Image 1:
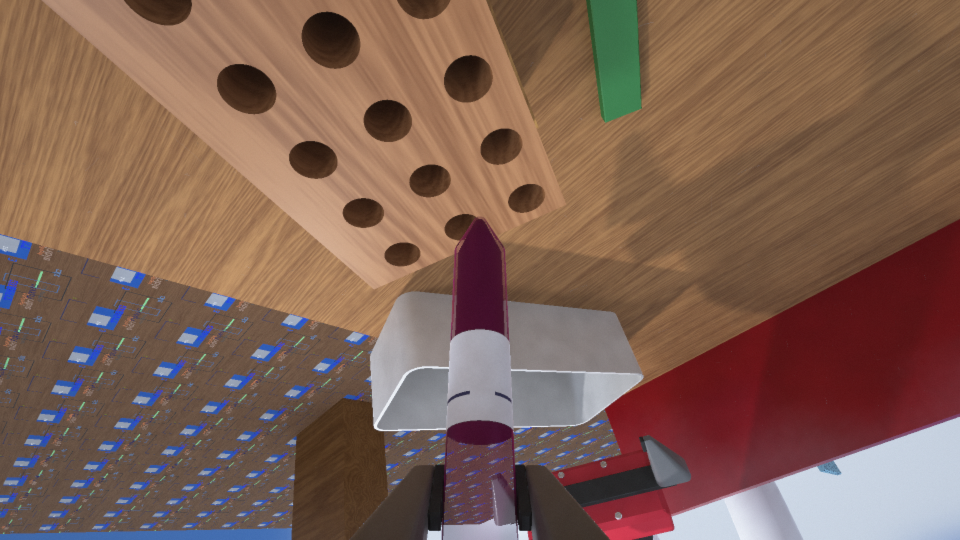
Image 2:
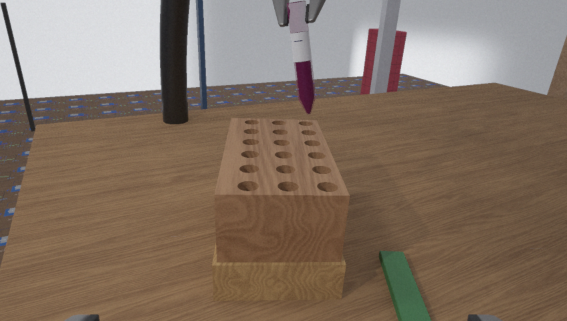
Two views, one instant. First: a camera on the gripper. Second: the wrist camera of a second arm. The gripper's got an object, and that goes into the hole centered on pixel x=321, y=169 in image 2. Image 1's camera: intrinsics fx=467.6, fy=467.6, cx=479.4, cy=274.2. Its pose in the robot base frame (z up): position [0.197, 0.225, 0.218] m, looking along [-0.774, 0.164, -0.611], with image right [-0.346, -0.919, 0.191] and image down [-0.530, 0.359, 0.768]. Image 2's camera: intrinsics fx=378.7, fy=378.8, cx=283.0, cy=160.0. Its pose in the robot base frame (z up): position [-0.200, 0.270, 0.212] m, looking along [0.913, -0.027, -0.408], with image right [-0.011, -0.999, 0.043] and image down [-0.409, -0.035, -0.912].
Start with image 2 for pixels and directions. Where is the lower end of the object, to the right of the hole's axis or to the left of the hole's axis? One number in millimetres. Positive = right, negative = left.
-14.3

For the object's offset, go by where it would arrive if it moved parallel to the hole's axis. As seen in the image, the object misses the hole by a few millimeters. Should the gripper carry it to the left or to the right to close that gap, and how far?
To the right, 14.3 mm

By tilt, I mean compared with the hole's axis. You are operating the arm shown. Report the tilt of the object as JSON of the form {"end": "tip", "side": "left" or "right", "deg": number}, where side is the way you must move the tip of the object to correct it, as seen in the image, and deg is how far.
{"end": "tip", "side": "left", "deg": 11}

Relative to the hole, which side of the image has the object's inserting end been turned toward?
Right

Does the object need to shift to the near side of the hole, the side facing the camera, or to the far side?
near

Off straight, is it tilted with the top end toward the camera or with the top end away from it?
Top away
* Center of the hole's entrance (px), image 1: [501, 147]
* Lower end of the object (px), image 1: [479, 220]
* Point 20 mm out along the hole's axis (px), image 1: [514, 182]
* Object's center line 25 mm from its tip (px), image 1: [479, 287]
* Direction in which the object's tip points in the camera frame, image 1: [0.00, -0.78, 0.63]
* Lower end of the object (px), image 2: [308, 113]
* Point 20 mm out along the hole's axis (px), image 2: [323, 147]
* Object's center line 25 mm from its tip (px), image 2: [305, 83]
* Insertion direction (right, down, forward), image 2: [-0.04, 0.91, 0.41]
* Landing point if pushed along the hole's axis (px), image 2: [305, 162]
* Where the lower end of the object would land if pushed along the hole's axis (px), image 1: [456, 134]

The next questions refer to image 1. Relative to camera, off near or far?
Near
